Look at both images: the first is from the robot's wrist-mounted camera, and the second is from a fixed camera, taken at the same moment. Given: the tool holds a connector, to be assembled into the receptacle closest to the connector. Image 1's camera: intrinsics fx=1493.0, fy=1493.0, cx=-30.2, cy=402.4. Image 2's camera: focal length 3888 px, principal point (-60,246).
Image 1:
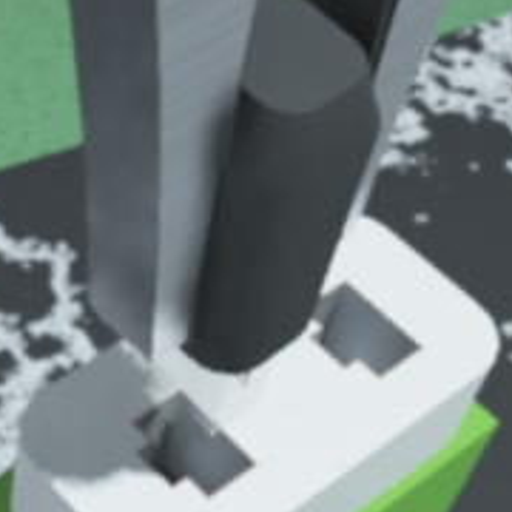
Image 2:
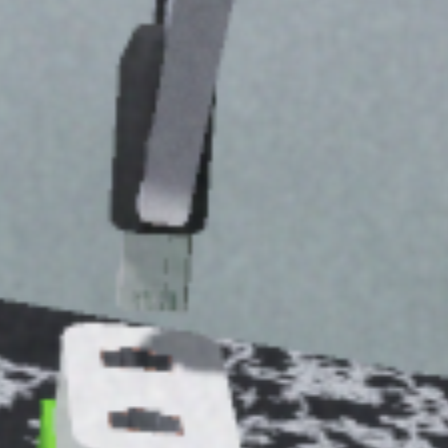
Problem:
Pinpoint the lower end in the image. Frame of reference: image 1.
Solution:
(197,381)
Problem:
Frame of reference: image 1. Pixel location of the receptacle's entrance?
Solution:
(194,443)
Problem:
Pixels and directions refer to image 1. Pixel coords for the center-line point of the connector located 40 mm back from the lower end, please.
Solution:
(264,123)
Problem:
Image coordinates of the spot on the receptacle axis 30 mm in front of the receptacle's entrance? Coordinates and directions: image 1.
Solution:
(243,266)
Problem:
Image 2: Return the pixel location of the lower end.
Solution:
(151,306)
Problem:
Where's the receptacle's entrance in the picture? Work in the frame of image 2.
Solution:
(136,361)
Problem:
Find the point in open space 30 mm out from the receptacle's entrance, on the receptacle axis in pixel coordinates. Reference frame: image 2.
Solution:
(155,198)
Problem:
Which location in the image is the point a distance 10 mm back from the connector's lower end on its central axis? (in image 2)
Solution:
(155,250)
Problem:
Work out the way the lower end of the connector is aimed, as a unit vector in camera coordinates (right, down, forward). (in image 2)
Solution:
[-0.05, 0.95, 0.30]
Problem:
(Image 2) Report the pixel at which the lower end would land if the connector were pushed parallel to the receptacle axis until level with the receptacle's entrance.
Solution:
(145,361)
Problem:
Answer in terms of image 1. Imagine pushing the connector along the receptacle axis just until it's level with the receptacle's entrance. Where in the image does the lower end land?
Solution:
(182,435)
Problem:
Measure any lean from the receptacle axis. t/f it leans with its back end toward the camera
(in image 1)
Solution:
true
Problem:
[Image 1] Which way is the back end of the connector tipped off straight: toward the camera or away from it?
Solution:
The back end is tipped toward the camera.
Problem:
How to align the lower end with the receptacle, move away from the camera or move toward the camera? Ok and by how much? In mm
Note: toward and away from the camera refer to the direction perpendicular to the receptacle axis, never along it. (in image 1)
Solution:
Toward, 1 mm
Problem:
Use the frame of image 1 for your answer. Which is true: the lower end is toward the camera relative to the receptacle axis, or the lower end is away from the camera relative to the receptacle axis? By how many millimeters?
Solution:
Away, 1 mm
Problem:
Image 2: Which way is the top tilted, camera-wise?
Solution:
Away from the camera.
